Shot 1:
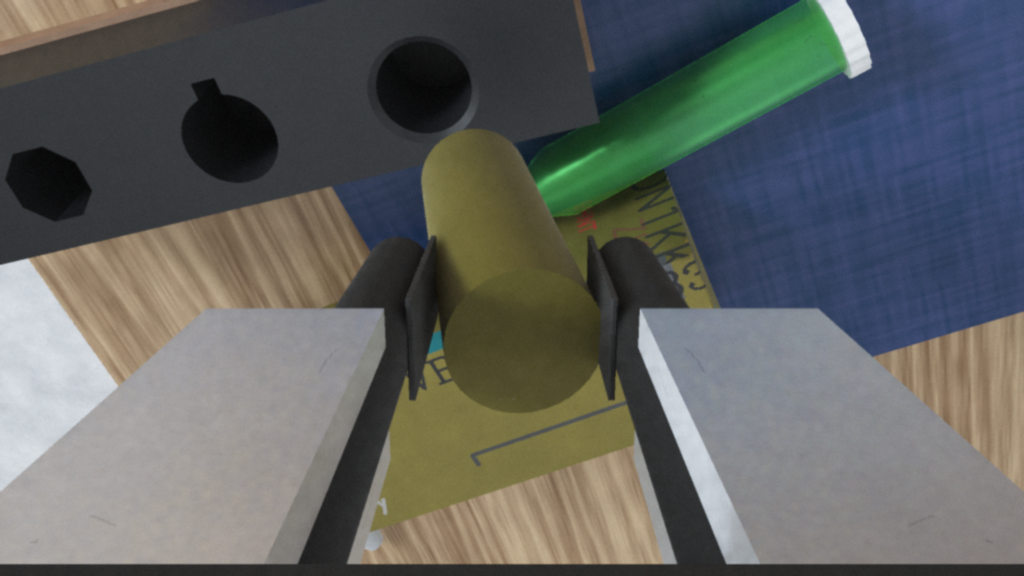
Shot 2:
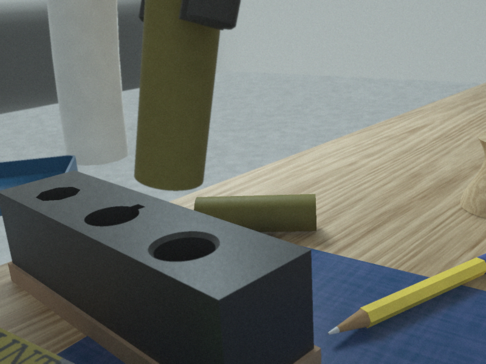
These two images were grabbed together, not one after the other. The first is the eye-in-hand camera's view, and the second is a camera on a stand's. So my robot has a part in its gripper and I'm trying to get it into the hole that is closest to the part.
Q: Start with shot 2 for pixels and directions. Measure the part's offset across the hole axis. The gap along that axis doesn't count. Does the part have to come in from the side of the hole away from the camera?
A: No

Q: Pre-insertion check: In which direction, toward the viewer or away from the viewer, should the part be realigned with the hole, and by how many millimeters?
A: Away from the viewer, 17 mm

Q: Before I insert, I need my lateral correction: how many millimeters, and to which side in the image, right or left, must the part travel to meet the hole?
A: 3 mm, right

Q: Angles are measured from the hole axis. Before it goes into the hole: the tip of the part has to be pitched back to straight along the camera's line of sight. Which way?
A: Toward the lens

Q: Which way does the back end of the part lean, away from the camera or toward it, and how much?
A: Toward the camera, 4.2 degrees.

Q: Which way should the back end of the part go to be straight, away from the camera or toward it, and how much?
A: Away from the camera, 4.2 degrees.

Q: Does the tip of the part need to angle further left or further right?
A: Further right

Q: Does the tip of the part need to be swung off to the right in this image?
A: Yes.
